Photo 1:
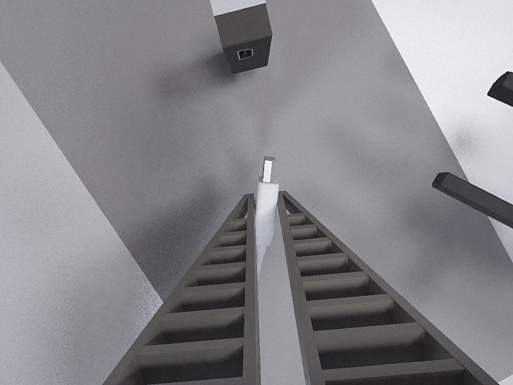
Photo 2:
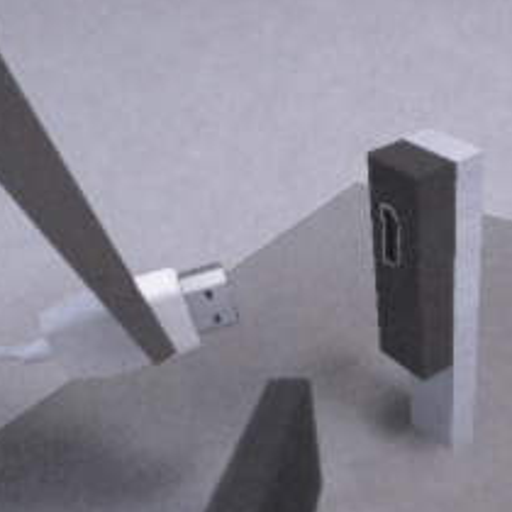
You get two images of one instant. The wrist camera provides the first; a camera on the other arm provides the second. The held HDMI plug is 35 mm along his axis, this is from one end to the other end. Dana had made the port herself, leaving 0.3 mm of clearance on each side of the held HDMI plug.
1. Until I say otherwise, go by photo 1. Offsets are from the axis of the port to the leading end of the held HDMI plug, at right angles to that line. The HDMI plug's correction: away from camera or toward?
Away from the camera.
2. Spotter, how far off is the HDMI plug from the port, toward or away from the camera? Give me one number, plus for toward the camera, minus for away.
+3.3 mm
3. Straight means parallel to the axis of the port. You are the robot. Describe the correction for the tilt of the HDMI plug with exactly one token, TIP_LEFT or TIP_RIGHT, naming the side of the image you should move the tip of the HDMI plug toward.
TIP_LEFT
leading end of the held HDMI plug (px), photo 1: [270, 158]
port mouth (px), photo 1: [245, 54]
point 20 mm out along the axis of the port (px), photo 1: [257, 103]
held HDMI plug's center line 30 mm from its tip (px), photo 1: [263, 229]
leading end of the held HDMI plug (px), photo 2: [231, 294]
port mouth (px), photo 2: [391, 237]
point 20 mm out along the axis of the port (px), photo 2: [322, 268]
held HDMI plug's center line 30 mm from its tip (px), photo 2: [80, 339]
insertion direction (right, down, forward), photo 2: [0.75, -0.44, 0.50]
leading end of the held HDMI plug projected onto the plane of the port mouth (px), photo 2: [390, 225]
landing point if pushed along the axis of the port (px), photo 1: [245, 52]
